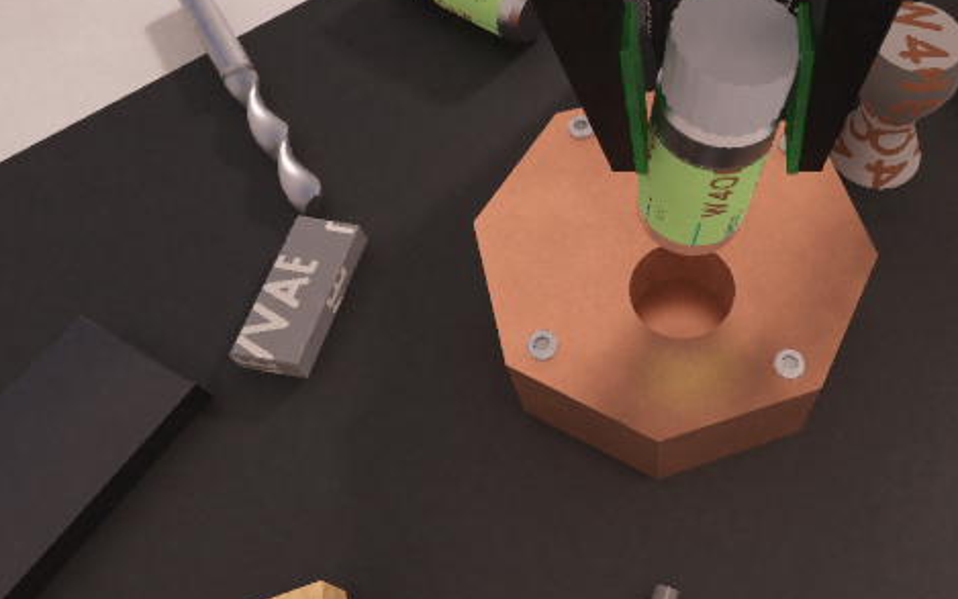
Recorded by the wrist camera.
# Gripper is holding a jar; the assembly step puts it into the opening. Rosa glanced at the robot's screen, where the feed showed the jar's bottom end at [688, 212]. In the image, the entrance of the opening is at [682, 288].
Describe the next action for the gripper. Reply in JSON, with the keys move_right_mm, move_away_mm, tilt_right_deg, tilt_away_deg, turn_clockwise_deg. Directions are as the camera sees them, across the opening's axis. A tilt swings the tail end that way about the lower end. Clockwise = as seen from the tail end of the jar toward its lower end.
{"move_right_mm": -0.1, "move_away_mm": -4.6, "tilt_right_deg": -6, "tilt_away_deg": 0, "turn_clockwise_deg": 0}
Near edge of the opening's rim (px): [678, 338]
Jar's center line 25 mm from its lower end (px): [708, 138]
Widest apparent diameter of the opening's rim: 106 px
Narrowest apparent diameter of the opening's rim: 96 px
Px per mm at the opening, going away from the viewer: 4.2
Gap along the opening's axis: 24.2 mm
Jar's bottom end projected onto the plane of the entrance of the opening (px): [684, 269]
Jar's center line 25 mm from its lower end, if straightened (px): [693, 137]
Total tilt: 6°
